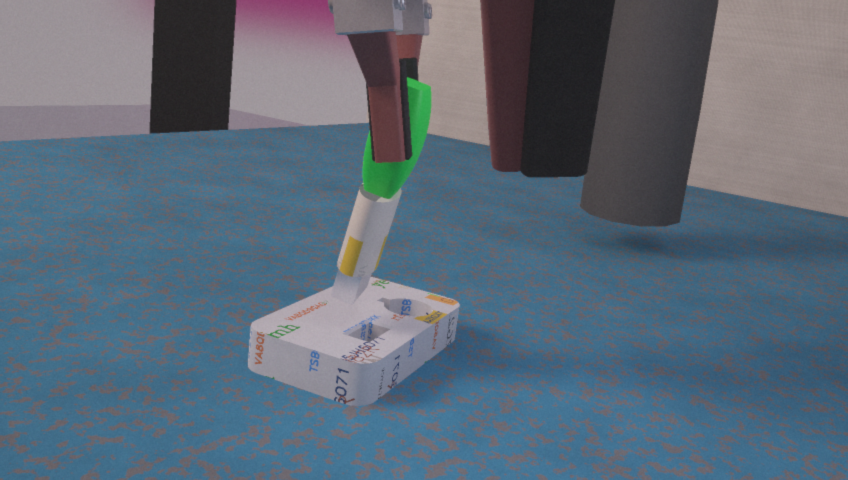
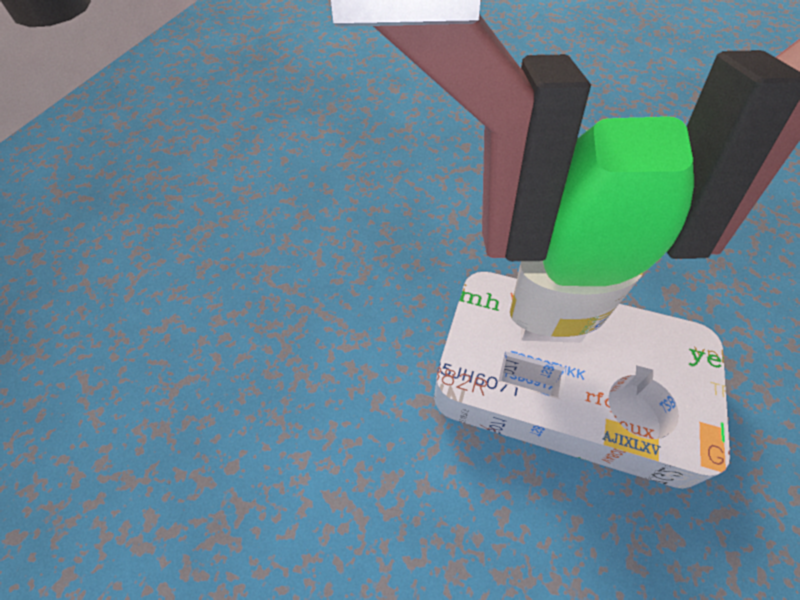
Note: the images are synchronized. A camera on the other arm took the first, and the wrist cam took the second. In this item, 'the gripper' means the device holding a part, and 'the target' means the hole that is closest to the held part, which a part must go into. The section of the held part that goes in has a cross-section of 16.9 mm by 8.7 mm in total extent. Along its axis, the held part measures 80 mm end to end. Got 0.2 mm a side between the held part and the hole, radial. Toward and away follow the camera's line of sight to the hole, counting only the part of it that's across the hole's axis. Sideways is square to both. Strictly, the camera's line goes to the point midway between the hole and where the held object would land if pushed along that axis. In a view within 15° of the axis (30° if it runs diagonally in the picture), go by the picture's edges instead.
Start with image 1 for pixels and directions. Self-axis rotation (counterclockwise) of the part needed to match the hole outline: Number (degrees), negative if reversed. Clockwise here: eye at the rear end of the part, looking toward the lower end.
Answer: -13
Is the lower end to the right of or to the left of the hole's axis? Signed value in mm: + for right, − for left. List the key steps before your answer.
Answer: Lower end at [349, 292], hole at [368, 330]
Gap along the axis ≈ 11.8 mm
Pushed straight in, it lands at [345, 322]
Its miss has a component of 24.0 px left
Scale that way ≈ 2.73 px/mm
Offset = 24.0 / 2.73 = 8.8 mm
Answer: -8.8
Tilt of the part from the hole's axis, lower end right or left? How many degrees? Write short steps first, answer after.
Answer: Lower end at [349, 292]
50 mm back along its center line: [387, 167]
If it were straight, that would be at [363, 157]
The difference has a component of 25.0 px right
At about 2.9 px/mm, that's 25.0 / 2.9 = 8.6 mm
Its rear end leans asin(8.6 / 50) = 10° that way, so its lower end points left
Answer: left, 10°
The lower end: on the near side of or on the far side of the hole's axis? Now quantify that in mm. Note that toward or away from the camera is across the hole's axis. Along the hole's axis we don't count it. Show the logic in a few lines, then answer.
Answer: Image 1: lower end at [349, 292], hole at [368, 330]
Image 2: lower end at [549, 328], hole at [532, 374]
Let g be the gap along the axis, d the offset away from image 1's camera, and s the offset to the right in image 1
s ≈ -8.8 mm
In image 1 it looks 12.9 mm out along the axis: 0.93 g + 0.37 d + 0.01 s = 12.9
In image 2 it looks -1.7 mm across the axis (right is positive): 0.74 d + 0.67 s = -1.7
Solving: g = 11.7 mm, d = 5.7 mm
Answer: far side, 5.7 mm
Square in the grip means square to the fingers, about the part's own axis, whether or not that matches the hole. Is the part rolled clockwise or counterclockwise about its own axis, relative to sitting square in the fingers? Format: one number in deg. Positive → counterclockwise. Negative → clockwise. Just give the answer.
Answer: -5
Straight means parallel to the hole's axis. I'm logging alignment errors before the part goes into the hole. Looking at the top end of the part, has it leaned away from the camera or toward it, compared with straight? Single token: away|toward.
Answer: toward
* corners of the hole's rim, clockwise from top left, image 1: [345, 333], [369, 320], [391, 326], [368, 340]
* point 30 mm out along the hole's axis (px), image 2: [558, 324]
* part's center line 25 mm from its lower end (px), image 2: [566, 295]
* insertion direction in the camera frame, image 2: [0.01, 0.56, 0.83]
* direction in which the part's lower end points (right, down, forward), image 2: [0.13, 0.38, 0.91]
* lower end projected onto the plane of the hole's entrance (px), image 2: [540, 347]
